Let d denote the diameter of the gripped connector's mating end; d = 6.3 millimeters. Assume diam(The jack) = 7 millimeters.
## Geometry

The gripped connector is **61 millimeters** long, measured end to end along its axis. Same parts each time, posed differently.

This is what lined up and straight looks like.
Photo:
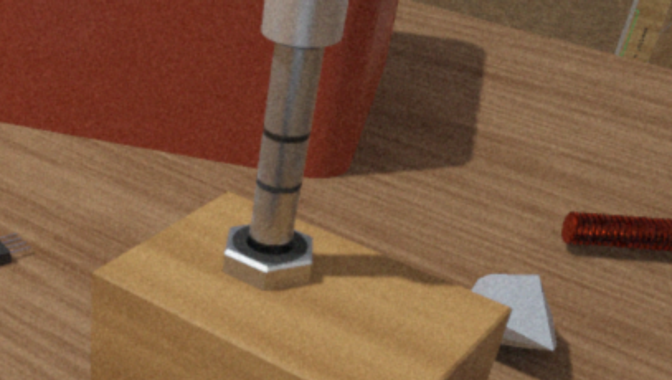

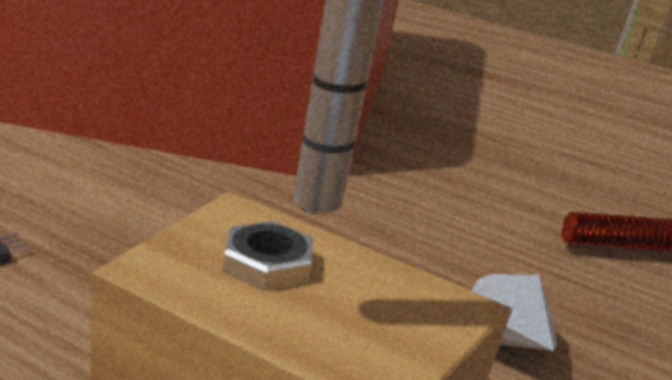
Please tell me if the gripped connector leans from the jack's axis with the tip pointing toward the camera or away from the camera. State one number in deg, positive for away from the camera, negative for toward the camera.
0.0
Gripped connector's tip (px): [316, 207]

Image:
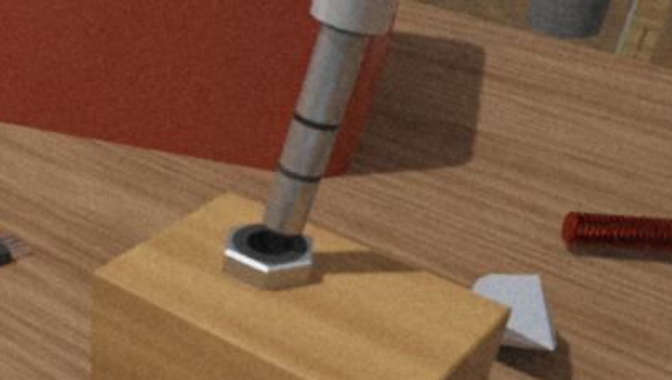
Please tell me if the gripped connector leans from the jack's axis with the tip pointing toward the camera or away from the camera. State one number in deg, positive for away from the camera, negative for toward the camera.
-5.3
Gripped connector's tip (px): [281, 229]

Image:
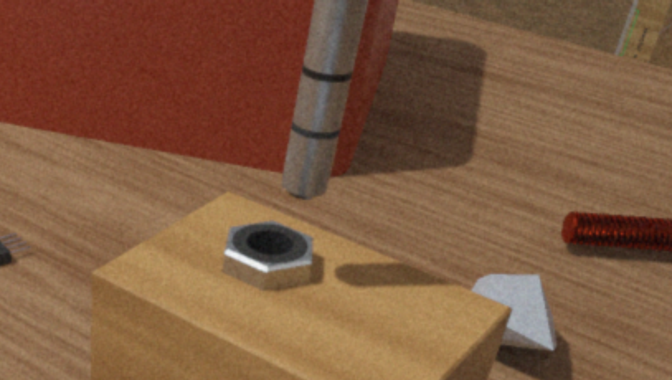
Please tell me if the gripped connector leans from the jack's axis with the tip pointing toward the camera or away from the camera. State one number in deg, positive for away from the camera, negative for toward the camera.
-3.2
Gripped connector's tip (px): [302, 192]

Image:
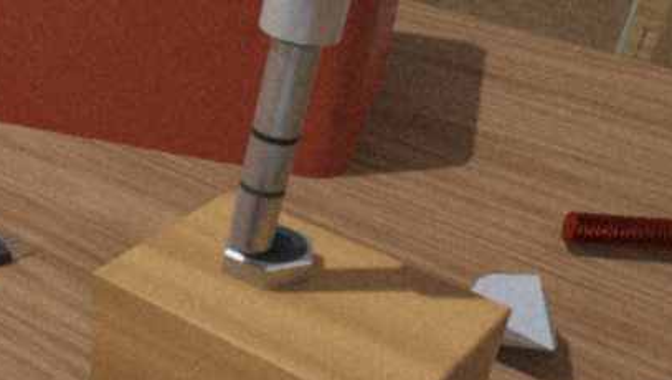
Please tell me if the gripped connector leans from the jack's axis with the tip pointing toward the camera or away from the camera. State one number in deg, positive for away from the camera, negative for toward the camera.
-3.1
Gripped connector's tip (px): [248, 245]

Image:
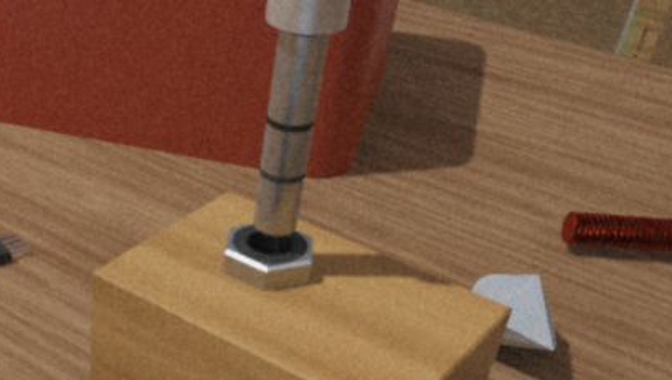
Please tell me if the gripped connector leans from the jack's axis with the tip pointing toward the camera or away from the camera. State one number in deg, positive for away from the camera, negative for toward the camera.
0.0
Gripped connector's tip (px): [273, 229]

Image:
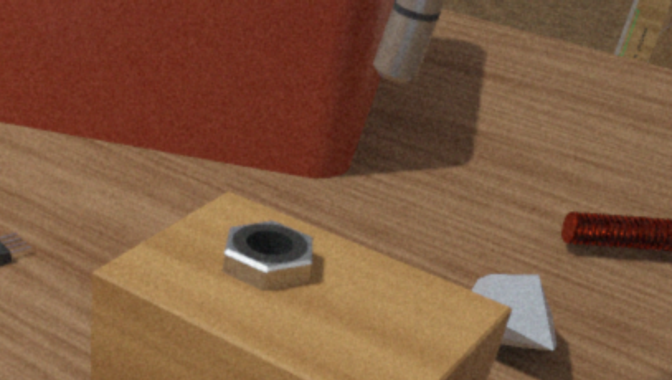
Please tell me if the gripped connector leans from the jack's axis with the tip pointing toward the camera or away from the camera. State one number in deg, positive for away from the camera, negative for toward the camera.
0.9
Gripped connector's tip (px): [393, 75]

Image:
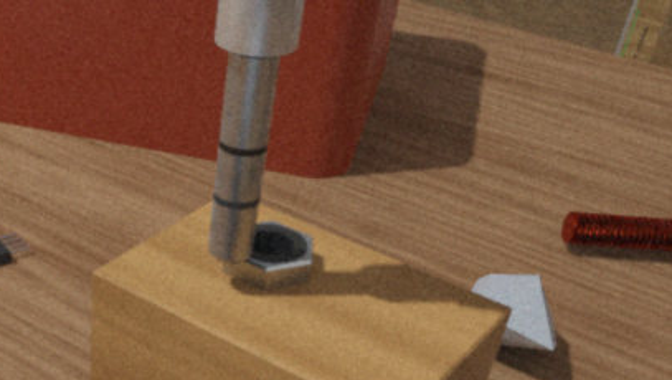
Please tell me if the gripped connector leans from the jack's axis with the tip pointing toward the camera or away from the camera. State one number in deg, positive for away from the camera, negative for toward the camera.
-1.6
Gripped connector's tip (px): [229, 256]
